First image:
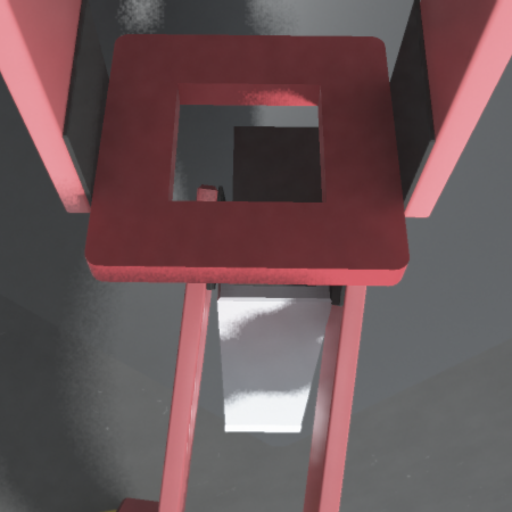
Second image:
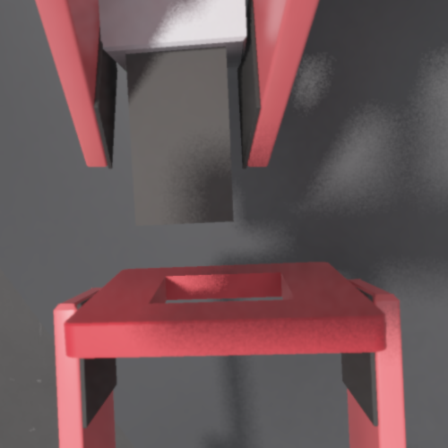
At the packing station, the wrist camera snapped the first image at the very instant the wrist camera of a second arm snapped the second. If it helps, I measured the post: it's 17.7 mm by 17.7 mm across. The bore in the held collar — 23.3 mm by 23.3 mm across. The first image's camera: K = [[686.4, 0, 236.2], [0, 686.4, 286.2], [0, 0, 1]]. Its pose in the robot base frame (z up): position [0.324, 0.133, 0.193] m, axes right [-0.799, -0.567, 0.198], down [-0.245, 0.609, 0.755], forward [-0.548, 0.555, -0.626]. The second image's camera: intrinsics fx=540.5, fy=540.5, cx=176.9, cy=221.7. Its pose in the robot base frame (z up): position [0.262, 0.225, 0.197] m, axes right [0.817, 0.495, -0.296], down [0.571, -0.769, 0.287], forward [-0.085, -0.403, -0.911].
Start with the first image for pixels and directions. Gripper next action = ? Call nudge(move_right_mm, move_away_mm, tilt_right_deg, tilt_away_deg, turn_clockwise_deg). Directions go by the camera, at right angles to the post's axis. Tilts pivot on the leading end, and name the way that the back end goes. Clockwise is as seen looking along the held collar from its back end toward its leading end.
nudge(5.8, 8.8, 0, 0, 0)
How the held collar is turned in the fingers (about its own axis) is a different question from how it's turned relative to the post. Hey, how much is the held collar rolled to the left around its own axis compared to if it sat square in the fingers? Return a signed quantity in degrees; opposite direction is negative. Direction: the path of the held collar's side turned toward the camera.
0.0
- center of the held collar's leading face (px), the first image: [247, 160]
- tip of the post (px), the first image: [281, 164]
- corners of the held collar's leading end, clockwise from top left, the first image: [120, 56], [379, 58], [403, 287], [89, 282]
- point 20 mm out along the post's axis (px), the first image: [288, 83]
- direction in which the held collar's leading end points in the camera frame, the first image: [0.01, 0.47, 0.88]
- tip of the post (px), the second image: [188, 219]
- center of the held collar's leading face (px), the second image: [221, 286]
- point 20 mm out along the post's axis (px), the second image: [193, 319]
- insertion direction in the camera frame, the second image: [-0.05, -1.00, -0.08]
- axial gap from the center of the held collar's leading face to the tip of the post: 11.7 mm
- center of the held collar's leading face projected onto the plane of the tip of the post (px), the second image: [218, 222]
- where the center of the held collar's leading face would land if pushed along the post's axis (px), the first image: [247, 202]
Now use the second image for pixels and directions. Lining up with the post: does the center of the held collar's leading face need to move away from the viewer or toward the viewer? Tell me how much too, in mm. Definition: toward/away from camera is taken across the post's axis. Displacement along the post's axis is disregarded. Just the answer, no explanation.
away, 8.8 mm
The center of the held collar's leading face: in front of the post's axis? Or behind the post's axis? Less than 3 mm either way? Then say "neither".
in front
